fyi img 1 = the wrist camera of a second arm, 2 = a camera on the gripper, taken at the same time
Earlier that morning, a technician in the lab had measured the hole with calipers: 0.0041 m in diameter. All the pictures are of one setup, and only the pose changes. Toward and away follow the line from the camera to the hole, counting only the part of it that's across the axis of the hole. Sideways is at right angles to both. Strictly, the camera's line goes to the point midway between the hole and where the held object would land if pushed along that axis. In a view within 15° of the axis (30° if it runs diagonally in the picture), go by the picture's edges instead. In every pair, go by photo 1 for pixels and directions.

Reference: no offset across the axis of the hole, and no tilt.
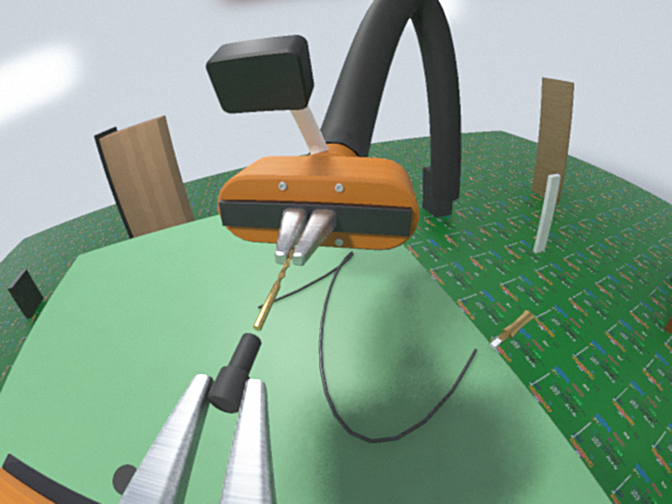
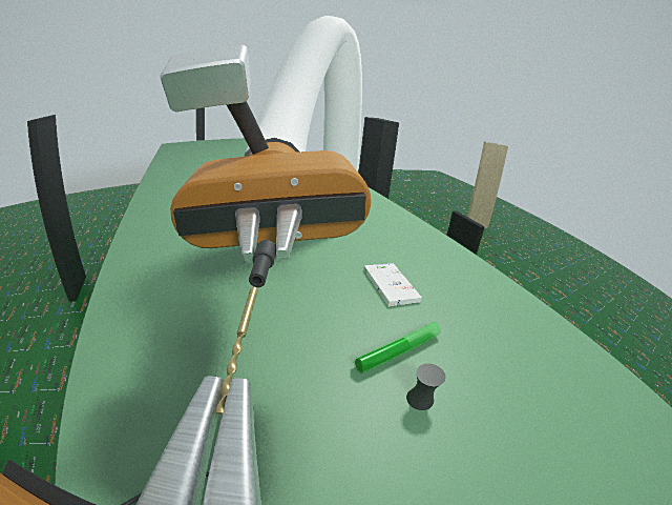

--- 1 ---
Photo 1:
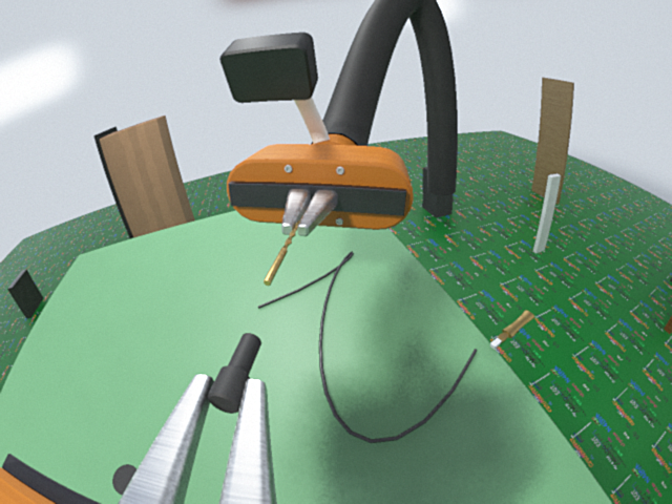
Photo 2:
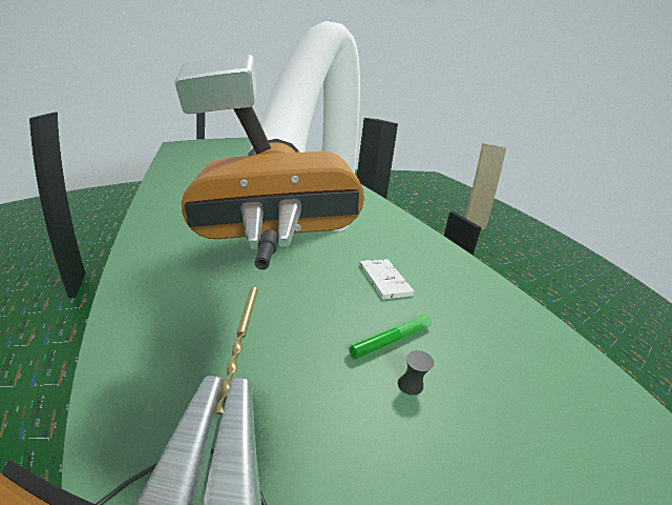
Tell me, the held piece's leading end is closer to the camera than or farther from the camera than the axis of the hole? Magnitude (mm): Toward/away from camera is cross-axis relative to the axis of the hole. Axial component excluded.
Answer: Closer, 3 mm
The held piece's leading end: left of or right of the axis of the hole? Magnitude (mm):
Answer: Left, 4 mm
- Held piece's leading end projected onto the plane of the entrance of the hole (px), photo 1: [243, 329]

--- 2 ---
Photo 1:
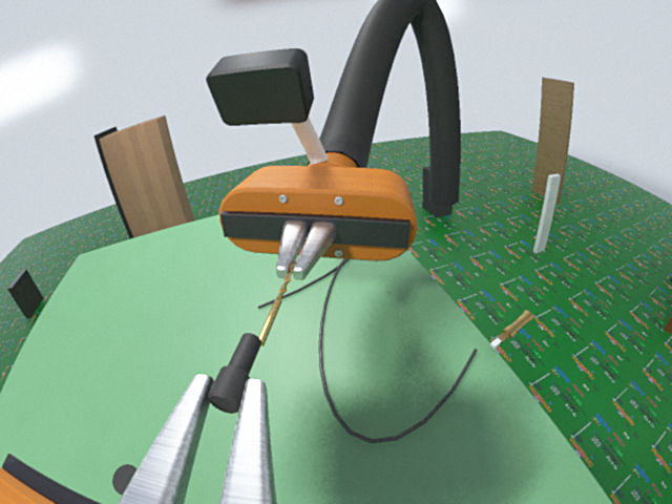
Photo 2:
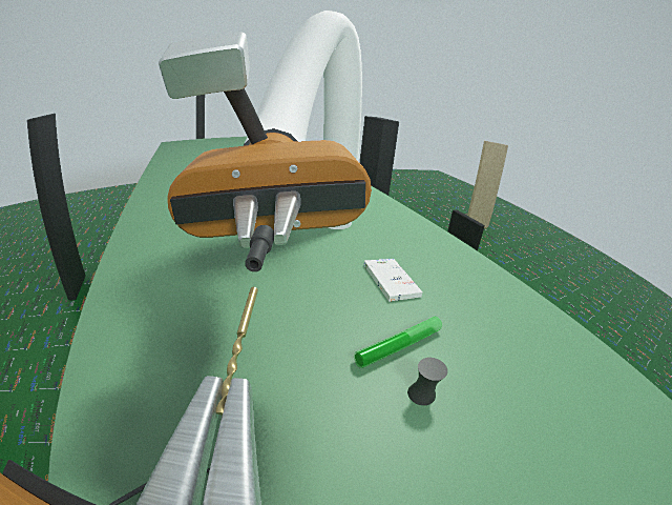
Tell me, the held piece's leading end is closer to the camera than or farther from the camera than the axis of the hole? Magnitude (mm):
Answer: Farther, 7 mm
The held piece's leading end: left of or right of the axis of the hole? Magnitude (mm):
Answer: Right, 3 mm
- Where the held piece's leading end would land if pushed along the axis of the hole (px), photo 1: [255, 355]

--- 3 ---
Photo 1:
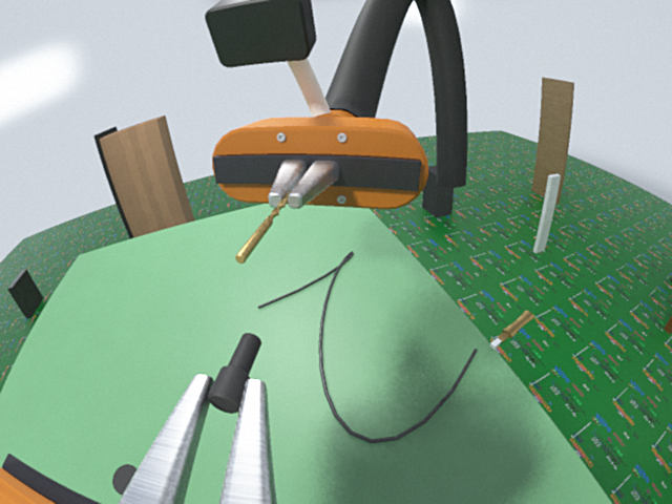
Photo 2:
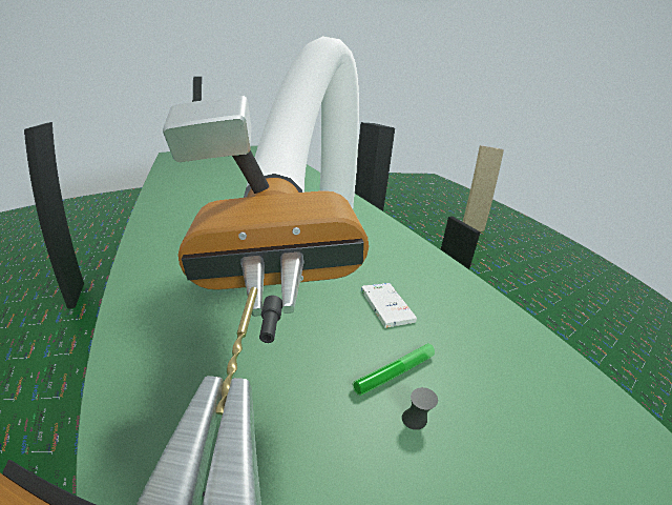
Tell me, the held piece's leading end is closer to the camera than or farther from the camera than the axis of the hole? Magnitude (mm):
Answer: Closer, 27 mm
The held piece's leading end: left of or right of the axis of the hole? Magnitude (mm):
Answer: Left, 15 mm
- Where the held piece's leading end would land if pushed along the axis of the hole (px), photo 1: [236, 264]

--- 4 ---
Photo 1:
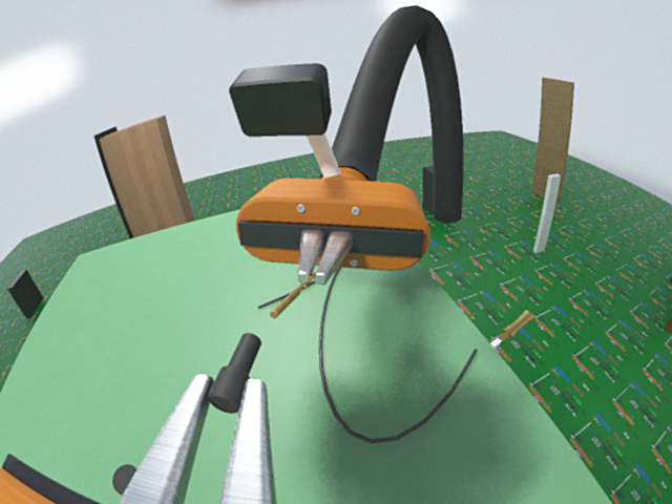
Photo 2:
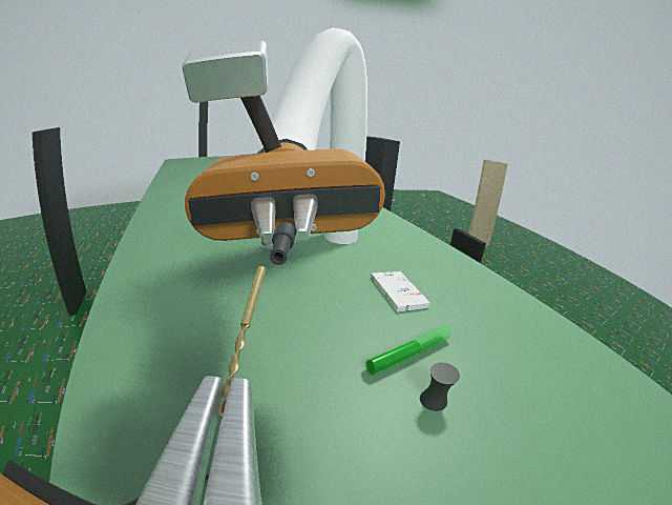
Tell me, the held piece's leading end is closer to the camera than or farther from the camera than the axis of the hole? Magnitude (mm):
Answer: Closer, 3 mm
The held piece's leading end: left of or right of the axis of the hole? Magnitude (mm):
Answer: Right, 3 mm
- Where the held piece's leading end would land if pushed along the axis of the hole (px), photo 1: [263, 338]

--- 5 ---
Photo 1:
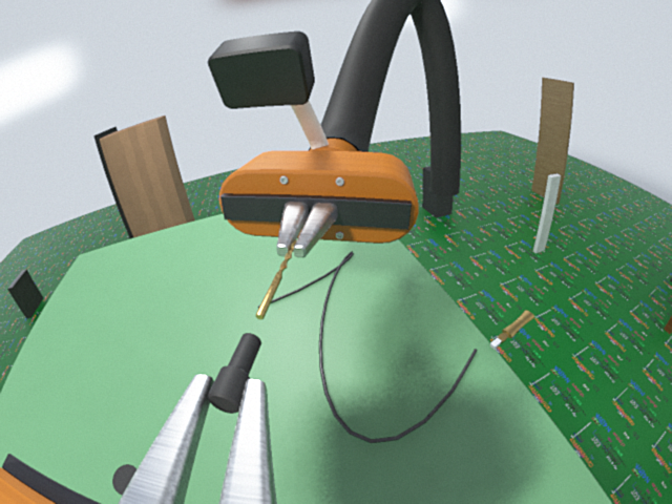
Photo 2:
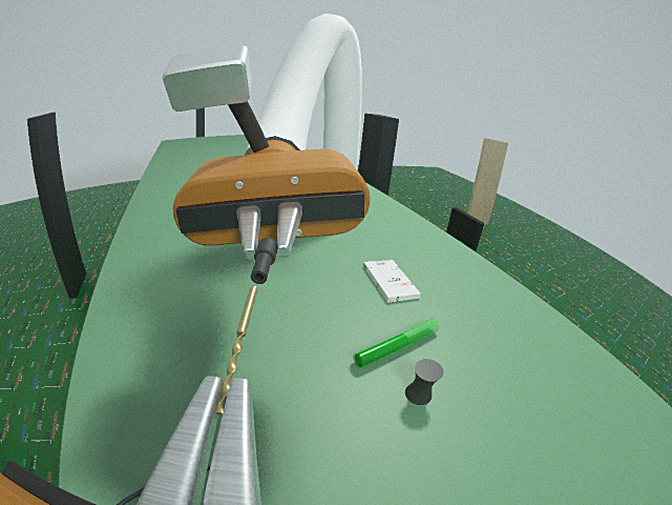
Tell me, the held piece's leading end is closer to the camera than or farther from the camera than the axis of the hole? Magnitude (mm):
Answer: Closer, 2 mm
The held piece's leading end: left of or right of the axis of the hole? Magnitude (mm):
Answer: Left, 1 mm
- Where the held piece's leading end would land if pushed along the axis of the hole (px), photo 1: [250, 336]
